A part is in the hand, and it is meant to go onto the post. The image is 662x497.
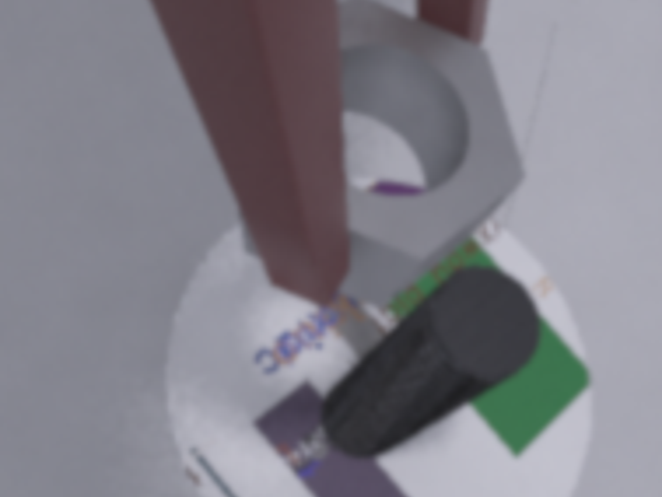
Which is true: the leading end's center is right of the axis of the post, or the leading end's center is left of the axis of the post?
left

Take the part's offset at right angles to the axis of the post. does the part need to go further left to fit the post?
no

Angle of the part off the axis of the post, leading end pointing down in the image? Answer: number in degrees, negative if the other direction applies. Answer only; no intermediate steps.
2.5

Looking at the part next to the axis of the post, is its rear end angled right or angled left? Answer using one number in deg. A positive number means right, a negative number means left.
0.3

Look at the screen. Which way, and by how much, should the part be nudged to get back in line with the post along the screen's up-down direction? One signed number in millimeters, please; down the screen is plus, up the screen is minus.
+6.7 mm

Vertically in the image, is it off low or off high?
High

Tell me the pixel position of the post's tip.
(488, 320)

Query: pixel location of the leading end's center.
(350, 180)

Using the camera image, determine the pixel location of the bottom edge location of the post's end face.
(490, 374)

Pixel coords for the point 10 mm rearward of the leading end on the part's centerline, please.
(377, 135)

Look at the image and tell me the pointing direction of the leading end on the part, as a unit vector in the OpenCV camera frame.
[-0.30, 0.49, 0.82]

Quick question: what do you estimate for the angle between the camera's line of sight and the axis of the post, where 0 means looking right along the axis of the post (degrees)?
28.2 degrees

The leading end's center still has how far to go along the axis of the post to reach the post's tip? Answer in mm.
21.9 mm

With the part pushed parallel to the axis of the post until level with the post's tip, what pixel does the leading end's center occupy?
(305, 251)

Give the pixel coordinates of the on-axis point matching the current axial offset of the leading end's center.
(561, 262)
